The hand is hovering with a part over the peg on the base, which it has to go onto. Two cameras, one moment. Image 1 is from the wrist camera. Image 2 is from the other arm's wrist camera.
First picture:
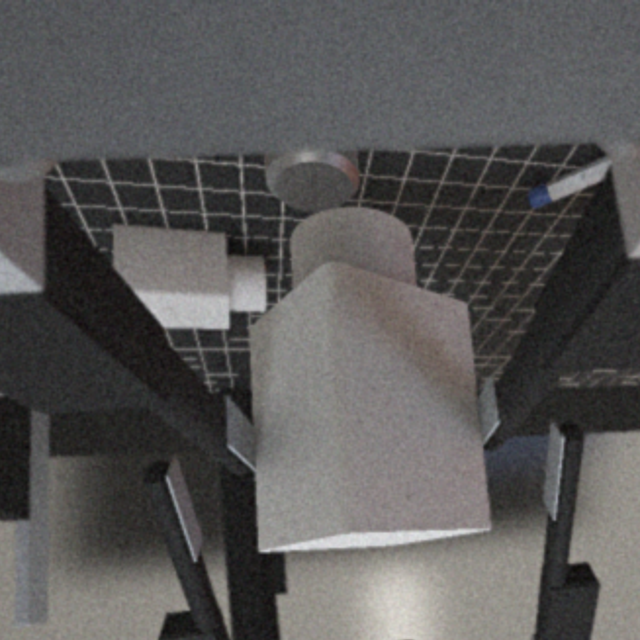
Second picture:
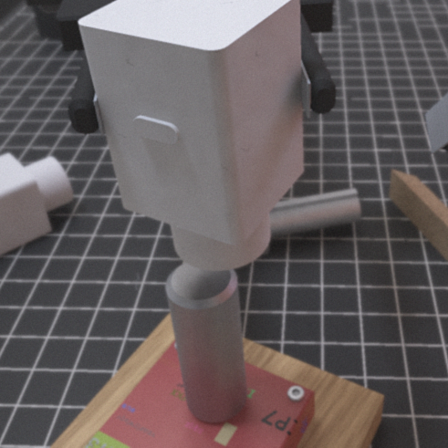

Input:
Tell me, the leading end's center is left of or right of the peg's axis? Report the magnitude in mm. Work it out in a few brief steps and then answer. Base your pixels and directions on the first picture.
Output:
Leading end at [352, 242], peg at [314, 188]
Gap along the axis ≈ 15.9 mm
Pushed straight on, it lands at [346, 186]
Its miss has a component of 32.8 px right
Scale that way ≈ 3.98 px/mm
Offset = 32.8 / 3.98 = 8.2 mm
Final answer: 8.2 mm right
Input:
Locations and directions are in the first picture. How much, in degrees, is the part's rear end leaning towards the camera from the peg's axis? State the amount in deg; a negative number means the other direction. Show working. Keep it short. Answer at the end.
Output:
If it were straight, the part would be seen about 58° from end-on
It's seen about 59° from end-on
Its rear end leans 59 - 58 = 1° farther from the camera, so its leading end points closer to the camera
Final answer: -1
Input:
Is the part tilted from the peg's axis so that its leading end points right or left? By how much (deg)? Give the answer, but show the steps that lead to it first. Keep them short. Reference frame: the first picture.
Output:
Leading end at [352, 242]
50 mm back along its center line: [366, 437]
If it were straight, that would be at [370, 436]
The difference has a component of 3.9 px left
At about 4.26 px/mm, that's 3.9 / 4.26 = 0.9 mm
Its rear end leans asin(0.9 / 50) = 1° that way, so its leading end points right
Final answer: 1° right
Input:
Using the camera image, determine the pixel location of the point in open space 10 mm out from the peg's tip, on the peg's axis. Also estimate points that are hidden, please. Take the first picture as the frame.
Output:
[317, 224]
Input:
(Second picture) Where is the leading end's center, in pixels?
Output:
[222, 237]
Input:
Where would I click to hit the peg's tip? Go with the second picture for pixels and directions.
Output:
[201, 278]
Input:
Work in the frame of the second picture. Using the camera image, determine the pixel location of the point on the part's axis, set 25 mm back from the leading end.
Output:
[214, 172]
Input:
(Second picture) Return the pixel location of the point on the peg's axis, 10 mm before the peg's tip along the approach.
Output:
[197, 255]
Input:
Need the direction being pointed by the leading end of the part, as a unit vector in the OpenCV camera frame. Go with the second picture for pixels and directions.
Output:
[0.04, 0.80, 0.60]
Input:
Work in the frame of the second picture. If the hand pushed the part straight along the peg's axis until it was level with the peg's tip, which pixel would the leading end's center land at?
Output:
[226, 274]
